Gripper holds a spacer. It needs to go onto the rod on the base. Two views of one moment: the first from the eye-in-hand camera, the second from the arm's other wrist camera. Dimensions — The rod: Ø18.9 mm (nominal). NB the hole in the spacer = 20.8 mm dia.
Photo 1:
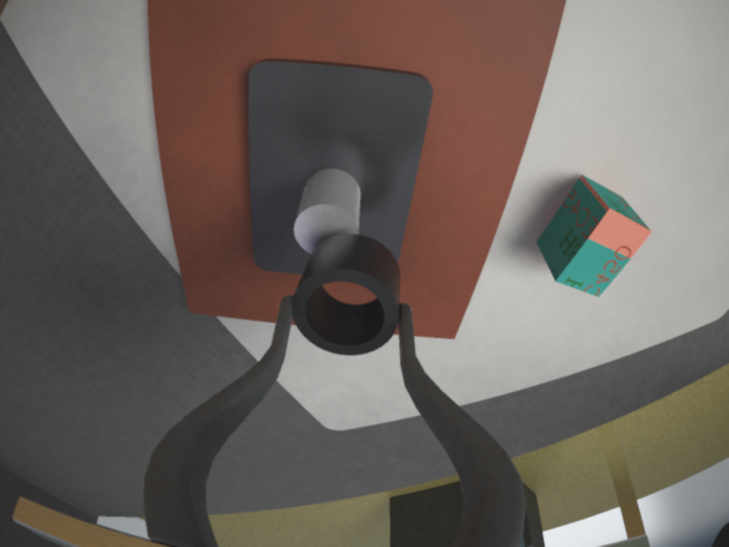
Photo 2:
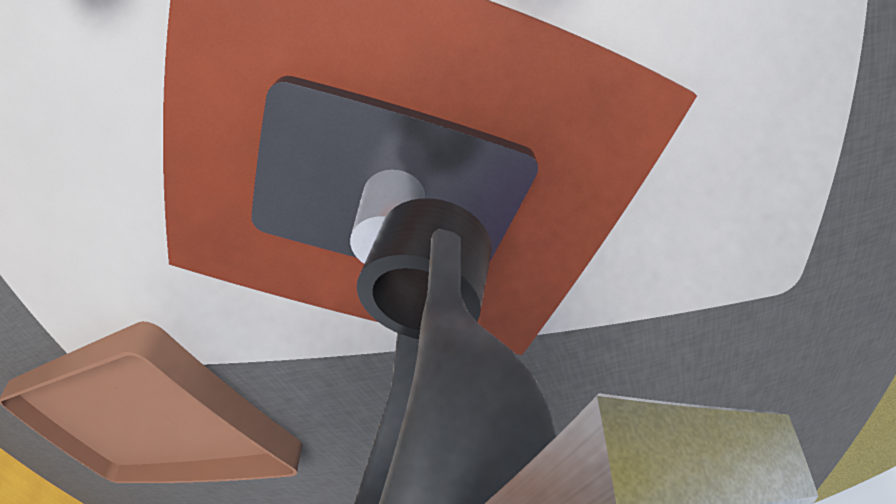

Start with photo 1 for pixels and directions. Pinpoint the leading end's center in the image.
(353, 276)
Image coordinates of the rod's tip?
(326, 232)
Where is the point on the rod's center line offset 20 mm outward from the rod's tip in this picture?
(318, 277)
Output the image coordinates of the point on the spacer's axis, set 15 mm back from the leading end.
(346, 305)
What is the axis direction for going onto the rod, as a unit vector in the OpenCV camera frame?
[0.02, -0.65, 0.76]
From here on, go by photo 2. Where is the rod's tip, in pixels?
(385, 244)
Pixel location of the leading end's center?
(435, 243)
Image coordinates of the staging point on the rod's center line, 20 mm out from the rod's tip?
(376, 299)
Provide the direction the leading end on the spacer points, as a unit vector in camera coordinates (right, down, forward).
[0.19, -0.67, 0.71]
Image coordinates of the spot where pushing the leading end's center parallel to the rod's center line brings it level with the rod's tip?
(436, 230)
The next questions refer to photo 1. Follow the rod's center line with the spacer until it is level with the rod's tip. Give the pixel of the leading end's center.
(353, 264)
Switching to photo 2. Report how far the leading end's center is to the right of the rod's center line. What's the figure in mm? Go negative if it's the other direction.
+12.7
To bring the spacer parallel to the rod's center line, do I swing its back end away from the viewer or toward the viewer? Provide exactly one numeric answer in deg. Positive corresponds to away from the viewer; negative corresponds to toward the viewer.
-4
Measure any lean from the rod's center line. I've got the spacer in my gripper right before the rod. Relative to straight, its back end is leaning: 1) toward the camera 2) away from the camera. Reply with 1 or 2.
2
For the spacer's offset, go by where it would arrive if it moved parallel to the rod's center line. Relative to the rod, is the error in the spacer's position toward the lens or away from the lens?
Toward the lens
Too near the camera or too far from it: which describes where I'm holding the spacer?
Too near the camera.
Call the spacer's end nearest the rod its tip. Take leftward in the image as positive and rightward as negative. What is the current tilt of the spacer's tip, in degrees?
-9°
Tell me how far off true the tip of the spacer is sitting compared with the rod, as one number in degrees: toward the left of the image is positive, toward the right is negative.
-9°
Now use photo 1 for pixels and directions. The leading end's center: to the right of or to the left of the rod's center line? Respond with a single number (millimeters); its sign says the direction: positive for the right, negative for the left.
+9.3
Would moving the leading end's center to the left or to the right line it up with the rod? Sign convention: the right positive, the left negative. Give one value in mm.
-9.3
